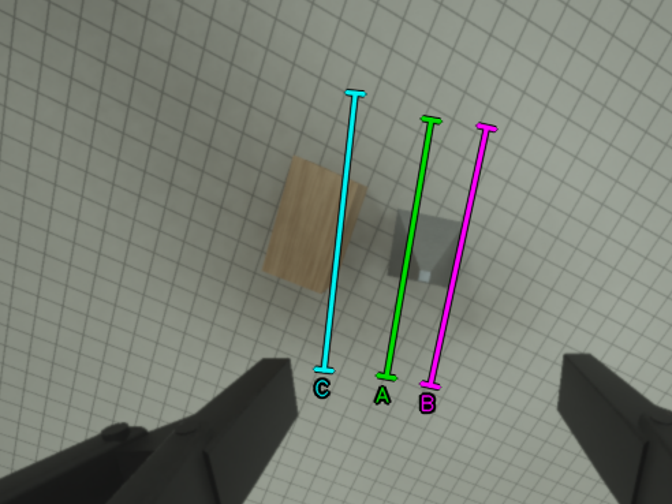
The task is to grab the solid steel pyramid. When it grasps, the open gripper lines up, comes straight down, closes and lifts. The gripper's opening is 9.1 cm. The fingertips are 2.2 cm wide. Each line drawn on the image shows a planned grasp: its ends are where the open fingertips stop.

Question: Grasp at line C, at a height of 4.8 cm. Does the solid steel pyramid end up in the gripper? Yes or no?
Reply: No
